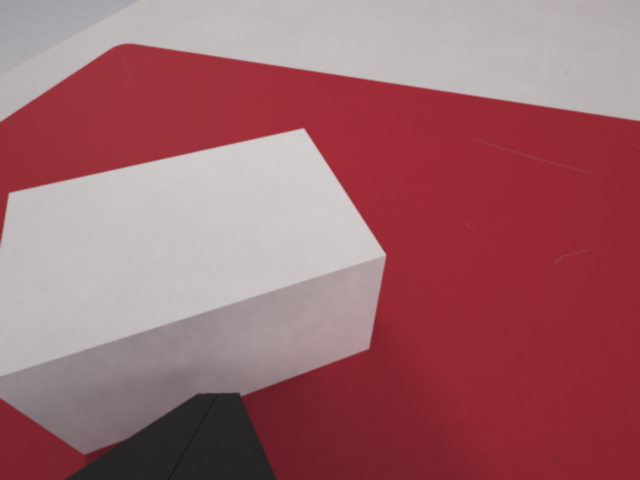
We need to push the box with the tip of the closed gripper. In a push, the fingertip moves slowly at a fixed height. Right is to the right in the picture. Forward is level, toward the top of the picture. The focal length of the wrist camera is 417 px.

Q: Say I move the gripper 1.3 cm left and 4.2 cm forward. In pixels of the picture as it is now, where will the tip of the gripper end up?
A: (199, 274)

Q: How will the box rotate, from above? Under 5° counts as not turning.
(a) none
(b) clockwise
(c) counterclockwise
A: a
